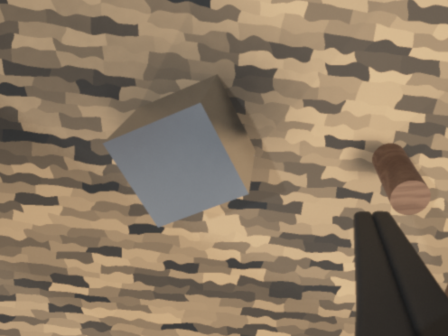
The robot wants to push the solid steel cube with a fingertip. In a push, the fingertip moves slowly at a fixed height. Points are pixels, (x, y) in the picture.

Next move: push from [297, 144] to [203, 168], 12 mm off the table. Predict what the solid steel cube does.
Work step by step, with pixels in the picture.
In the picture, it goes mostly left.
The center of mass is at [189, 147]. Projected to the push's height, it's at [194, 136].
The push's line passes below the center of mass.
Pushing left, below the center of mass, turns it clockwise.
Answer: It slides, and turns clockwise by about 45° (seen from above).
